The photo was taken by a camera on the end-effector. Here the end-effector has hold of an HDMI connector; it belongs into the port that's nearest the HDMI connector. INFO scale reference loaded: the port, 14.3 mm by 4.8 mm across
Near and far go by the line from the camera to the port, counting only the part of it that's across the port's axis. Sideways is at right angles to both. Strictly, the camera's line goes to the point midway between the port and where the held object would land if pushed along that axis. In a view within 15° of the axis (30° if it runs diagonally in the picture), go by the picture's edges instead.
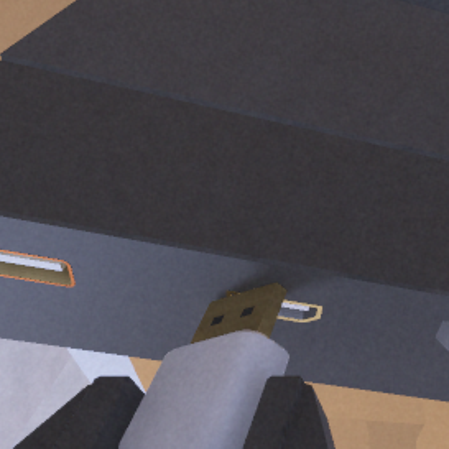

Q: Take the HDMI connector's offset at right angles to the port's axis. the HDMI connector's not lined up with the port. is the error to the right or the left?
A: to the left
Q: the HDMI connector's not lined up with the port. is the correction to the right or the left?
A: to the right
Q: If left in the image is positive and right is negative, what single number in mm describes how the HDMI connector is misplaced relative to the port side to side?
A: +3.9 mm
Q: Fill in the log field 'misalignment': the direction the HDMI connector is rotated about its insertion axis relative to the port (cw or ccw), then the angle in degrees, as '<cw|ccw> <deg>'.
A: ccw 43
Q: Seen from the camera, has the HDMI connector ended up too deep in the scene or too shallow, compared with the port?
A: Too shallow
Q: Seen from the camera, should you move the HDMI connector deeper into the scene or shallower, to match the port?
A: Deeper
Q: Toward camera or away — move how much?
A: 2.4 mm away from the camera.
